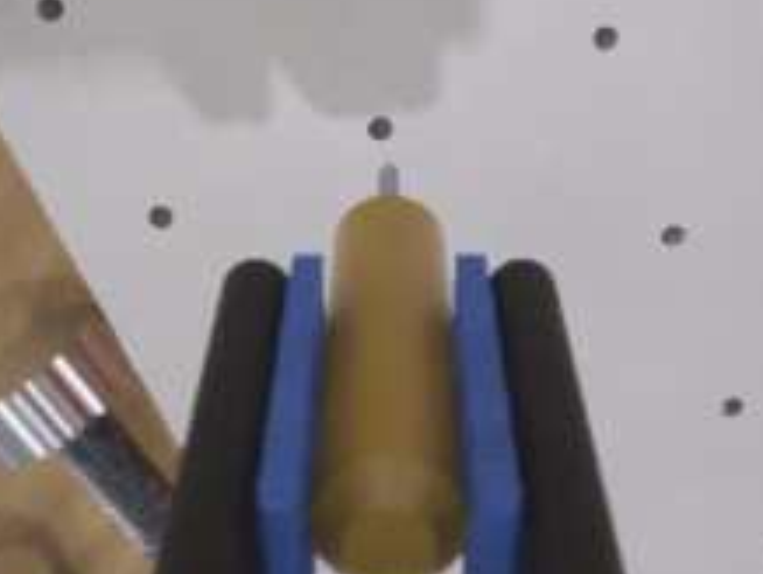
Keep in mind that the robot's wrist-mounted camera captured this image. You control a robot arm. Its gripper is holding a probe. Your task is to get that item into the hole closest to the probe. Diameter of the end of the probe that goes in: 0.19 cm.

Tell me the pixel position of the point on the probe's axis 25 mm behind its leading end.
x=389, y=284
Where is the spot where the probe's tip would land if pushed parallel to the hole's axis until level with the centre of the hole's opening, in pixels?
x=381, y=128
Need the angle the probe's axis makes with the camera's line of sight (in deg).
22.2 degrees
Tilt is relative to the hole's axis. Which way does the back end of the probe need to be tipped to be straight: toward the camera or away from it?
The back end needs to be tipped away from the camera.
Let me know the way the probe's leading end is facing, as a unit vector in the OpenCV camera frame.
[0.00, -0.39, 0.92]
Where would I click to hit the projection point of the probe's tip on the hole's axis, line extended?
x=388, y=163
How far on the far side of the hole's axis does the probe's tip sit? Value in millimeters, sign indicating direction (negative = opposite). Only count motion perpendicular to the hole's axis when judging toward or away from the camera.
0
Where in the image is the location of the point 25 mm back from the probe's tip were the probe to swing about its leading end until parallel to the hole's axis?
x=420, y=294
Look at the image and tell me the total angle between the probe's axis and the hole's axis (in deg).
6.0 degrees
